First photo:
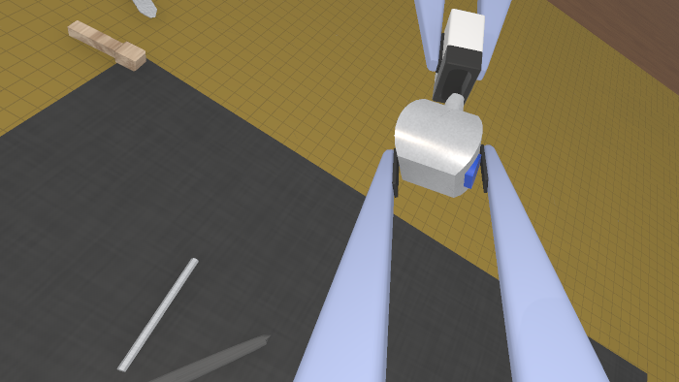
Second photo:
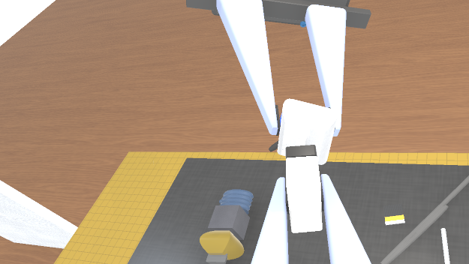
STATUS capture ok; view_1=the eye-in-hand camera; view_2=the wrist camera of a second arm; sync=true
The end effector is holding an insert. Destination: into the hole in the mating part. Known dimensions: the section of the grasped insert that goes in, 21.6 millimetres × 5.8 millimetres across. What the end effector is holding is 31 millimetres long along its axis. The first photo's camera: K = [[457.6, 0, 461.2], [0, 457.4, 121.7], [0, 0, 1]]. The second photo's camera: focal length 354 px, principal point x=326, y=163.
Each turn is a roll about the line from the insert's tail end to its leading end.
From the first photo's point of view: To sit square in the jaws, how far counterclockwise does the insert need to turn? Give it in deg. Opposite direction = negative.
1
